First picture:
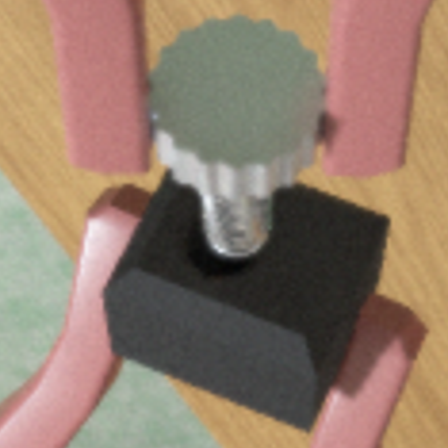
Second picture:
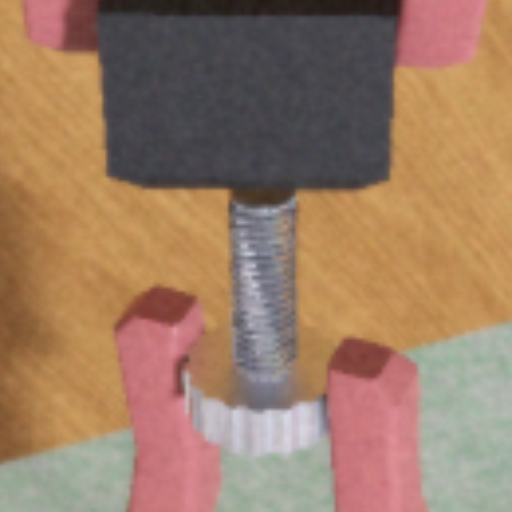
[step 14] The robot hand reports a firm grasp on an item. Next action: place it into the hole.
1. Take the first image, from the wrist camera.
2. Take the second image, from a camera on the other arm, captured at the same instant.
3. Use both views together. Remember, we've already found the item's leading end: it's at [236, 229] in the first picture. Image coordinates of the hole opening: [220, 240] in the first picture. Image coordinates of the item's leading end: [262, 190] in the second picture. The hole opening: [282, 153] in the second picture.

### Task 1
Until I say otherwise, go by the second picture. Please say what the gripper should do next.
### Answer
Move the item 1.6 mm right. Then push it straight in.
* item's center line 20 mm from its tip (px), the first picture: [237, 107]
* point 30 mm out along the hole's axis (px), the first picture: [218, 53]
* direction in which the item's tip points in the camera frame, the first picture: [-0.03, 0.38, 0.93]
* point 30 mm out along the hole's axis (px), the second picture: [282, 440]
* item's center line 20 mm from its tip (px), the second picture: [264, 383]
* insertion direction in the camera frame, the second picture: [0.00, -0.81, -0.59]
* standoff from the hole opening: 3.5 mm
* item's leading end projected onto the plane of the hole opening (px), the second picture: [262, 153]
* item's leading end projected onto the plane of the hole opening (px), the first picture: [236, 247]
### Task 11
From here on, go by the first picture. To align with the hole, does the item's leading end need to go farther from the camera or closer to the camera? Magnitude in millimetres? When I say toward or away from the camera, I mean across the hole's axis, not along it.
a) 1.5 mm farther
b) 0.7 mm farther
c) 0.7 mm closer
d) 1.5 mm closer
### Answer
b
